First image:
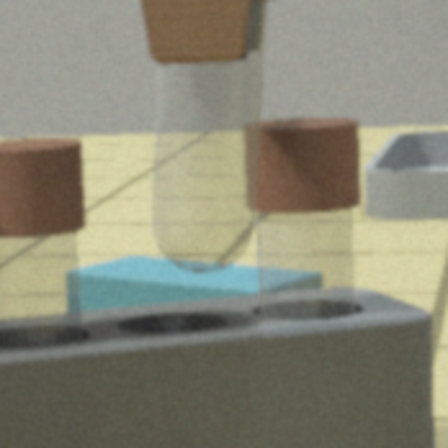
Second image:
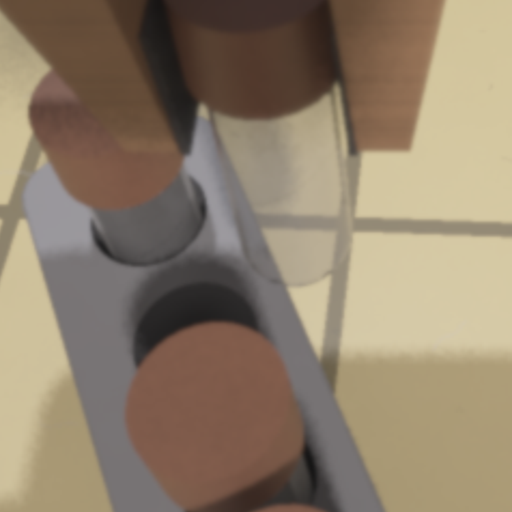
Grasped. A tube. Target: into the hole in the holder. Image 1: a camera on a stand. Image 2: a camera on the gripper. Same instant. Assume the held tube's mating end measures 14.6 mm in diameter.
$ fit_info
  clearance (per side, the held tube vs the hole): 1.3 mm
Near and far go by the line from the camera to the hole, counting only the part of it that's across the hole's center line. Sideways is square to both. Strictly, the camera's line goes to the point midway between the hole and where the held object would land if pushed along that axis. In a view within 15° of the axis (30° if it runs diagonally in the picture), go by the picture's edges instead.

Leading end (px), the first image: x=199, y=271
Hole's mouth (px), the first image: x=172, y=323
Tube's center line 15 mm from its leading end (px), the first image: x=205, y=168
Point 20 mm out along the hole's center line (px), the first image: x=166, y=194
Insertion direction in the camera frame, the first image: [0.06, 0.99, 0.13]
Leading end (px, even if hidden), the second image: x=301, y=260
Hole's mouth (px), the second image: x=195, y=338
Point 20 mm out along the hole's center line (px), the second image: x=164, y=272
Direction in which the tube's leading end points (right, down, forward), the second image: [-0.01, 0.68, 0.73]
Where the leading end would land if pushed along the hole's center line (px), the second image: x=310, y=295
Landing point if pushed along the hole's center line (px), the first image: x=202, y=343
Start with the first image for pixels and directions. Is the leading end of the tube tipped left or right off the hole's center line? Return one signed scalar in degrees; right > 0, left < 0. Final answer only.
-5
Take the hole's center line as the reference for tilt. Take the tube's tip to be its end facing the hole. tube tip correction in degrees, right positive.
5
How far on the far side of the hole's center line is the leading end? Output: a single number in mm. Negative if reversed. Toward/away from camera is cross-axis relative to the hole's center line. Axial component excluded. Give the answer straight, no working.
-16.1
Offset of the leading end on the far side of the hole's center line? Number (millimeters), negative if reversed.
-16.1
